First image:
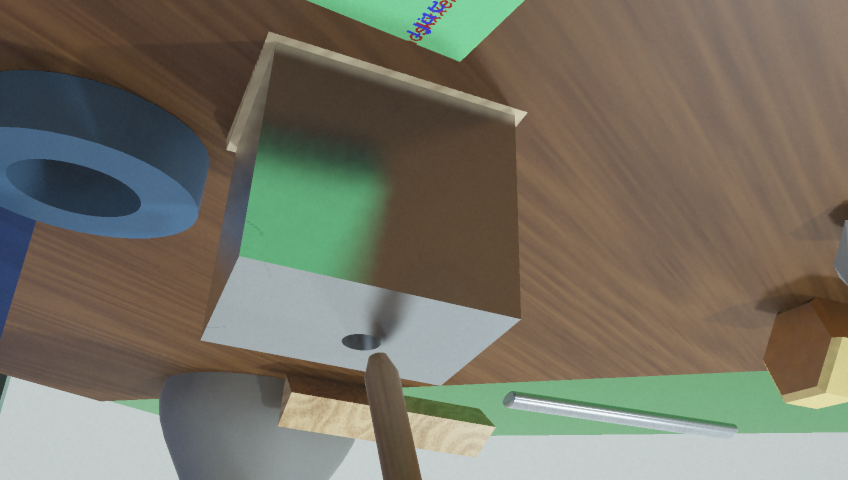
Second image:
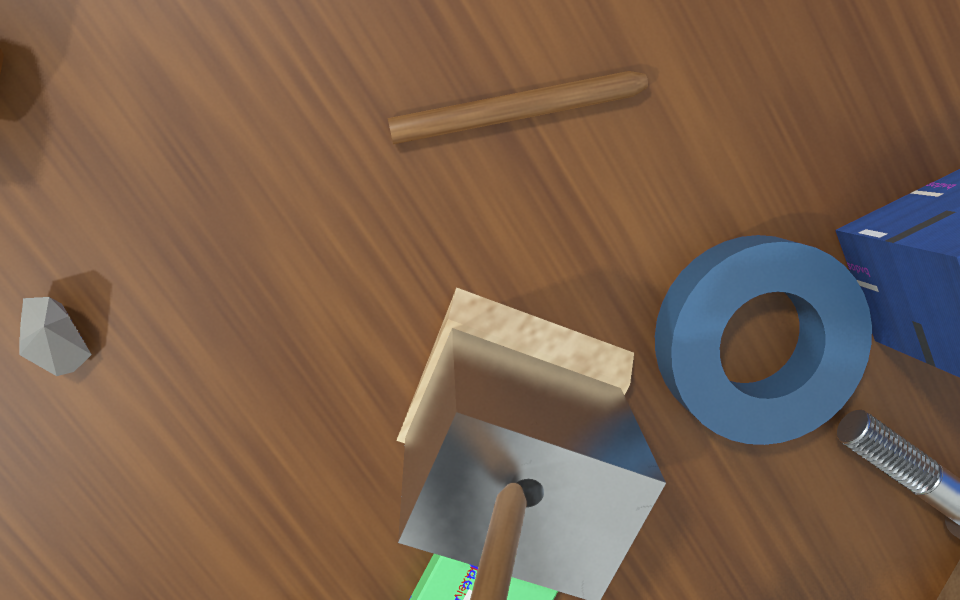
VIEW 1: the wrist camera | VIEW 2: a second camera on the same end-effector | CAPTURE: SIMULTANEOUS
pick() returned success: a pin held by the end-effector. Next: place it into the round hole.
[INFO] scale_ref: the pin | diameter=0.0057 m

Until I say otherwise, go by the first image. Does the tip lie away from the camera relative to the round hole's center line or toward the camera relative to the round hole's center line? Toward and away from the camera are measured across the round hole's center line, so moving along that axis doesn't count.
away
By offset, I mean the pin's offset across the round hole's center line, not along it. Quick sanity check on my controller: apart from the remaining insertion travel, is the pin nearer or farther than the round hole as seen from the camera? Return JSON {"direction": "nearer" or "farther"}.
{"direction": "farther"}
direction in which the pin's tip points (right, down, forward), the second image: [0.19, -0.44, 0.88]
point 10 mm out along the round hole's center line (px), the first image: (356, 401)
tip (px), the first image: (377, 357)
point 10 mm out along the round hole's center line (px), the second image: (533, 525)
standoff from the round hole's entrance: 1.7 mm
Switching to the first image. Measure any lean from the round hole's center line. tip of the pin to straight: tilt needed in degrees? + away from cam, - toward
-7°
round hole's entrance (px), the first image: (361, 342)
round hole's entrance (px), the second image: (527, 493)
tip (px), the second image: (514, 489)
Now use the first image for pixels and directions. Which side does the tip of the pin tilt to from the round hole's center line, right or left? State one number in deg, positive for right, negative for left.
-13
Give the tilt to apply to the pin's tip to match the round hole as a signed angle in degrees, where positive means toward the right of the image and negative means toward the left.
+13°
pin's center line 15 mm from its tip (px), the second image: (500, 546)
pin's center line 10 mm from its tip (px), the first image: (389, 412)
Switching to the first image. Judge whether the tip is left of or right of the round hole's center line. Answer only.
right
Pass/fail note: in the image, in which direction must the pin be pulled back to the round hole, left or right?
Left
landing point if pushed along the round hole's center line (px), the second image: (513, 484)
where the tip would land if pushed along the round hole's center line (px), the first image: (378, 348)
